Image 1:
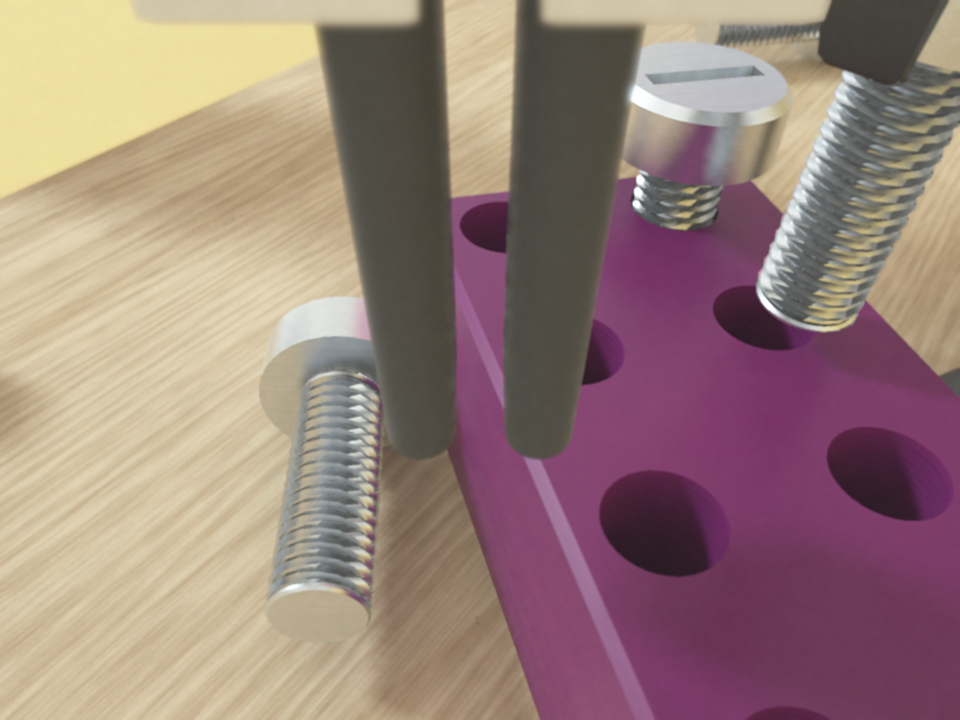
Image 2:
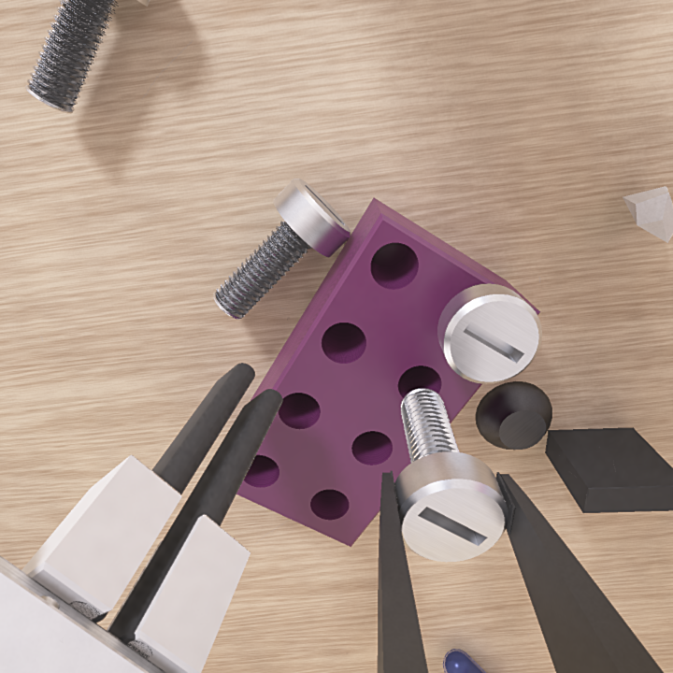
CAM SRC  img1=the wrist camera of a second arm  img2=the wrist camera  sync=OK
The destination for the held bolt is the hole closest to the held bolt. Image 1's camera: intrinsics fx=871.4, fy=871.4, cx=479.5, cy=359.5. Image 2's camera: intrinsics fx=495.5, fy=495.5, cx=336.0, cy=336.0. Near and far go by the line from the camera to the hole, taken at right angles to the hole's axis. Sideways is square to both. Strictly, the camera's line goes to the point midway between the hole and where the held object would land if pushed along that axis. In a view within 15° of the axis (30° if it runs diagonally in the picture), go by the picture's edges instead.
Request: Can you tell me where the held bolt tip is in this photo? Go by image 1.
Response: x=804, y=300
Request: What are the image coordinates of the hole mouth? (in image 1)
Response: x=764, y=316
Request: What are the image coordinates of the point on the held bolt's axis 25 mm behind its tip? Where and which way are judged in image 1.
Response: x=855, y=192
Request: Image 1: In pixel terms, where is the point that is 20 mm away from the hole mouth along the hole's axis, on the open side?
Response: x=792, y=234
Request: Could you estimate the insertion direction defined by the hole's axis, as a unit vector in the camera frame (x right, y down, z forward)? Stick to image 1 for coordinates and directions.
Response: [-0.05, 0.73, 0.68]
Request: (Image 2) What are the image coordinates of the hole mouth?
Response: x=419, y=385
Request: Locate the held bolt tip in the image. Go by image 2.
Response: x=421, y=405
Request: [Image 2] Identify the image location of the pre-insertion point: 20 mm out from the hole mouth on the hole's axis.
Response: x=426, y=407
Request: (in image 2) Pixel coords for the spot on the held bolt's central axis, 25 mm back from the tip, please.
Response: x=430, y=439
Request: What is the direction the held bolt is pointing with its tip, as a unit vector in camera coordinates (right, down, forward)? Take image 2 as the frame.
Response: [0.01, -0.44, 0.90]
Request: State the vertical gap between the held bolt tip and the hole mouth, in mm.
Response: 8
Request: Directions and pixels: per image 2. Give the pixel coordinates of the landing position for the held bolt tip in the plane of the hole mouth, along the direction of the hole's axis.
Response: x=419, y=396
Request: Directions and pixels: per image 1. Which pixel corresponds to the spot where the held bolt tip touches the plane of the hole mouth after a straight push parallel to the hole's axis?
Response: x=792, y=331
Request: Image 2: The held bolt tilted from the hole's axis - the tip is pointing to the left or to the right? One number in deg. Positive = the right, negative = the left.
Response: 1
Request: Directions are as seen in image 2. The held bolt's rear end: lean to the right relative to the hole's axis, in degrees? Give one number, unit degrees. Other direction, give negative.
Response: -1
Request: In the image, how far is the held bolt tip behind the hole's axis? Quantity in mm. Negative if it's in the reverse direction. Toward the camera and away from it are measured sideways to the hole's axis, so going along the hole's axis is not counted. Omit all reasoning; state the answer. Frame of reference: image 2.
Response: 6
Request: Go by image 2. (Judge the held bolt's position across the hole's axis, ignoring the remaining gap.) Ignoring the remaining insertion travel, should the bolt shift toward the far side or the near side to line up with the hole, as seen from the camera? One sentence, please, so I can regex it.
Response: It should shift toward the near side.
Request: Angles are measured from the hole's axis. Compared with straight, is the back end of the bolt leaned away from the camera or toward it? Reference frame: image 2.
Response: Away from the camera
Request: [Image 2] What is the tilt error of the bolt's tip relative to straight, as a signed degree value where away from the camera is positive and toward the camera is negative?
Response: -3°
